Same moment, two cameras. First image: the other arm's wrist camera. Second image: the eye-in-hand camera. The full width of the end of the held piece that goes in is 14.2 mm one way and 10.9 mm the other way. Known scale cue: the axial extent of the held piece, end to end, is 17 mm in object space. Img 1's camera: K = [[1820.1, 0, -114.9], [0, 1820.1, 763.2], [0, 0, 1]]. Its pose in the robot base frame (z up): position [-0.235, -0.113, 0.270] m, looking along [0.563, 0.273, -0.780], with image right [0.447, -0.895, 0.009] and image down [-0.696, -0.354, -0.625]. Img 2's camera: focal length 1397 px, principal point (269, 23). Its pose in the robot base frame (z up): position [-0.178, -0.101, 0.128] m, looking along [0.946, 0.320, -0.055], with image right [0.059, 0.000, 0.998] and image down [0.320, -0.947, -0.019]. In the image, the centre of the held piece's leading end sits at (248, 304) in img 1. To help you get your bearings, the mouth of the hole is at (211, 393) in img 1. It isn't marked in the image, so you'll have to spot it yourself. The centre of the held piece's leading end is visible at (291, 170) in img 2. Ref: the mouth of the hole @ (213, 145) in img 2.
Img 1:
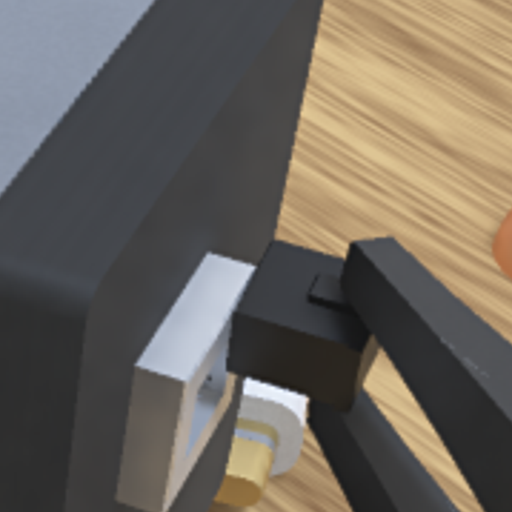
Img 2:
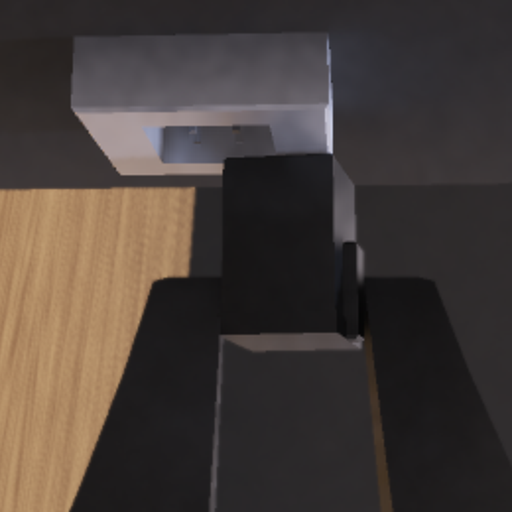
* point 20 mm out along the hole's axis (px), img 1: (359, 439)
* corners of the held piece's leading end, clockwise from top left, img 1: (272, 237), (262, 299), (224, 371), (233, 310)
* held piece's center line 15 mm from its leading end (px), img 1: (358, 338)
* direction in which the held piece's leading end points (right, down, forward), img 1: [-0.89, -0.35, 0.27]
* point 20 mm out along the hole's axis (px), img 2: (210, 360)
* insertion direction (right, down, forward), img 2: [0.00, -0.95, 0.32]
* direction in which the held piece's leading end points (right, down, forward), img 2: [0.00, -0.95, 0.32]
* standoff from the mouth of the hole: 0 mm
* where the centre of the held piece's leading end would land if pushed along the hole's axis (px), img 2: (291, 169)
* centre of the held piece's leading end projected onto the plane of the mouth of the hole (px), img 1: (246, 304)
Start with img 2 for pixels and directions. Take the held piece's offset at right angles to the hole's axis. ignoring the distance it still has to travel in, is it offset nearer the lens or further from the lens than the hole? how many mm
further from the lens, 10 mm
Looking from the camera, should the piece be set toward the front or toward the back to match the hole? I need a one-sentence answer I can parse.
It should be set toward the front.
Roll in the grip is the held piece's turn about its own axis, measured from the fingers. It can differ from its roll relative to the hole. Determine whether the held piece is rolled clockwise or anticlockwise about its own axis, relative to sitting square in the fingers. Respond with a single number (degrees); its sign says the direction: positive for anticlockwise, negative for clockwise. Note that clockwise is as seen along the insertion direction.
+12
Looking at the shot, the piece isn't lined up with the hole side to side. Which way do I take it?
Left
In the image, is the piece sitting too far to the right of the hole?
Yes
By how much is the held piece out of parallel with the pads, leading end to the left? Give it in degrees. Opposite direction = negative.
0
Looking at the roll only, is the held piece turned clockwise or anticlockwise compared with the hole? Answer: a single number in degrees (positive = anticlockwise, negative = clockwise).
+8
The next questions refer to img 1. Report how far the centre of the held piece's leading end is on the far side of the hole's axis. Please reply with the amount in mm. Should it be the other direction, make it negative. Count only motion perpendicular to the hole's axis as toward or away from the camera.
+4
